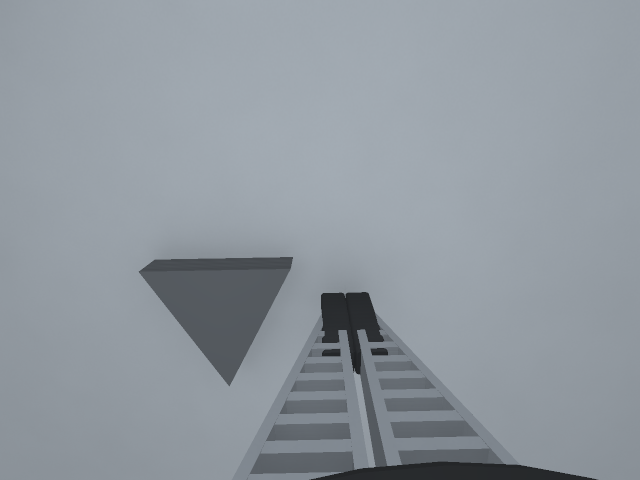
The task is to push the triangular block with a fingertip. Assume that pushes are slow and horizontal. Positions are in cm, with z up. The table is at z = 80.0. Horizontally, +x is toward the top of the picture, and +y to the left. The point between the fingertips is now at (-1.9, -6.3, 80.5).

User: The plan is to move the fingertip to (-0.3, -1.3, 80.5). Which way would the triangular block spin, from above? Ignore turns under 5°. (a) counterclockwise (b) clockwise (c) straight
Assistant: a

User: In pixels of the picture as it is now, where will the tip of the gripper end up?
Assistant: (222, 266)
